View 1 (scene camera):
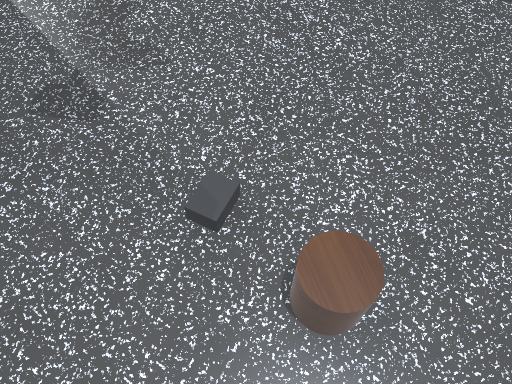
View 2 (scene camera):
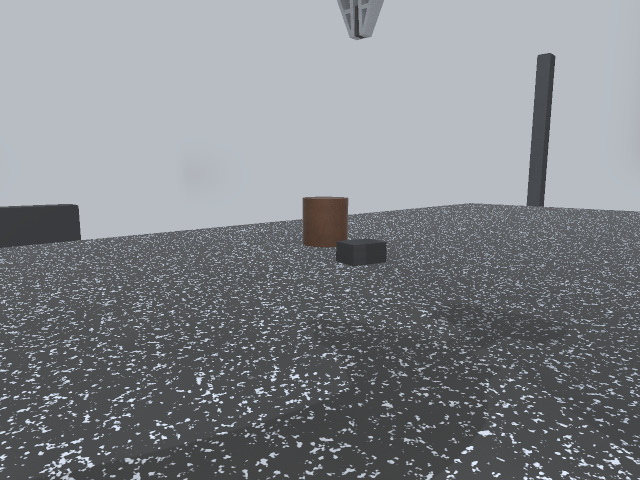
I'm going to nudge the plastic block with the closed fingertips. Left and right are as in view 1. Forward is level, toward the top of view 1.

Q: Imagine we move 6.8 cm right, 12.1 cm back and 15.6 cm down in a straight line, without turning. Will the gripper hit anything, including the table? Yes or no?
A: Yes
